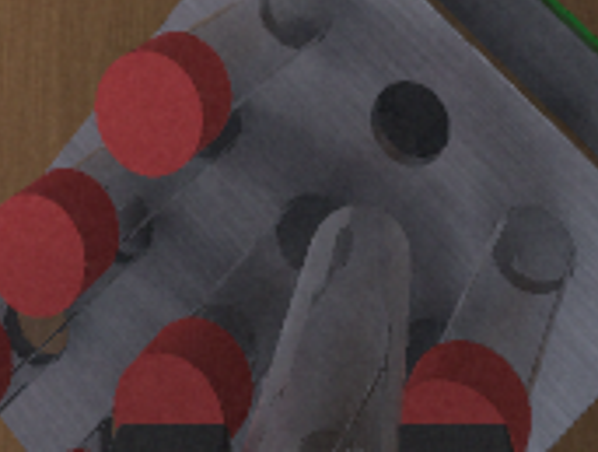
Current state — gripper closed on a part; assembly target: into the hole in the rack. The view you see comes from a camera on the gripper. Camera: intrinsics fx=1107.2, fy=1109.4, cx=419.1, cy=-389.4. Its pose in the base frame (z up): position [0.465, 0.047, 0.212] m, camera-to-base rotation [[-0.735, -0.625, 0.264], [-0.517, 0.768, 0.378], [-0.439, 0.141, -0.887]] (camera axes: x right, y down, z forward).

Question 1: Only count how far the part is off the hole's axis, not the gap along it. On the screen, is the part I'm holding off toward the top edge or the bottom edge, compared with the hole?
bottom
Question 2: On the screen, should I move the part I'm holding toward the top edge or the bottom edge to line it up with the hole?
top
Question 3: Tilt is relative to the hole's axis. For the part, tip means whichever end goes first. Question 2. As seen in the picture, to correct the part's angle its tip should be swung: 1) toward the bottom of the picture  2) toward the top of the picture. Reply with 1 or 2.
2
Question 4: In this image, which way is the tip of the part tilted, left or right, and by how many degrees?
Left, 16 degrees
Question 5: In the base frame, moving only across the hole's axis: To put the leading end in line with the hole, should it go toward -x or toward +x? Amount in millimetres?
+x, 6 mm
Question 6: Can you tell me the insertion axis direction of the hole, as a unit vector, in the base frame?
[0.00, 0.25, -0.97]
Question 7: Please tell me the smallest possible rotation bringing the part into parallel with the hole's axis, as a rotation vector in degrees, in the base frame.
[-18, 6, 2]
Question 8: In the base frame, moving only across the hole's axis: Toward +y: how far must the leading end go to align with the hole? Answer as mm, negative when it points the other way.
3
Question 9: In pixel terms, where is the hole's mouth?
(409, 123)
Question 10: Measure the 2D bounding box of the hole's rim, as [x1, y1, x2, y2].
[370, 81, 449, 166]
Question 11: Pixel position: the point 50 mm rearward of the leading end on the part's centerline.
(326, 435)
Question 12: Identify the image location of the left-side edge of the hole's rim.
(370, 118)
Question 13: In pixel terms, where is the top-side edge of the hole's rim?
(410, 81)
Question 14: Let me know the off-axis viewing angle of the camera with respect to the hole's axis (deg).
28°
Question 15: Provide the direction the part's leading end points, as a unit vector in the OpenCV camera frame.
[0.01, 0.23, 0.97]
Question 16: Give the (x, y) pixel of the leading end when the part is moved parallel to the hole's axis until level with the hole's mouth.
(445, 135)
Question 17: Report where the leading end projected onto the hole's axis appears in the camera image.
(316, 242)
